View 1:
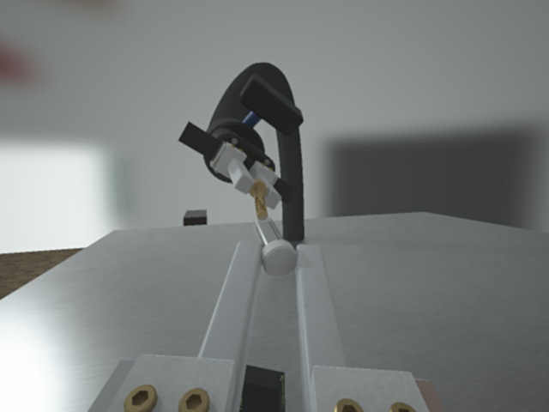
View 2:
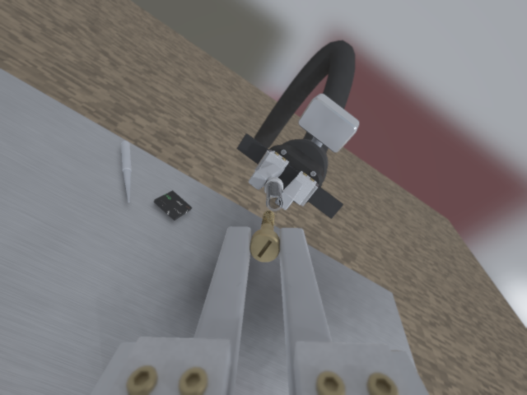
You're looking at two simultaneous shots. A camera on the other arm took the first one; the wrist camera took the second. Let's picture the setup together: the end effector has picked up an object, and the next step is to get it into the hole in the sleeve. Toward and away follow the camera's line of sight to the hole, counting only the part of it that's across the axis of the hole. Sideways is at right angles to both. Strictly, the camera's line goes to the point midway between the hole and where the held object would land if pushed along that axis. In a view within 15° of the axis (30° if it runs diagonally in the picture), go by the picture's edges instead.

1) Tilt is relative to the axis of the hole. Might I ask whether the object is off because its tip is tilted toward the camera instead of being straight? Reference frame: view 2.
No
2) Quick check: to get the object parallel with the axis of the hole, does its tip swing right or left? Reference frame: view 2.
left
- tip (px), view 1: (262, 215)
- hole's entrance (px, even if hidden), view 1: (263, 226)
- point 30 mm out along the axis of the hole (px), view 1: (252, 203)
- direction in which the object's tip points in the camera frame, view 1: [0.13, 0.45, -0.89]
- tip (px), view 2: (268, 215)
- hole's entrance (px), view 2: (274, 203)
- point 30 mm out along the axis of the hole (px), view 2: (276, 228)
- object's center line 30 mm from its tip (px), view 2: (265, 238)
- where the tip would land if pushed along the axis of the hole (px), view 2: (268, 203)
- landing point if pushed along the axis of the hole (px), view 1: (269, 229)
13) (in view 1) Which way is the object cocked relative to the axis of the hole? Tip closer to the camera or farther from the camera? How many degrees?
farther, 2°
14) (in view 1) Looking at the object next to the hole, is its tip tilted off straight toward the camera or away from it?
Its tip is tilted off away from the camera.
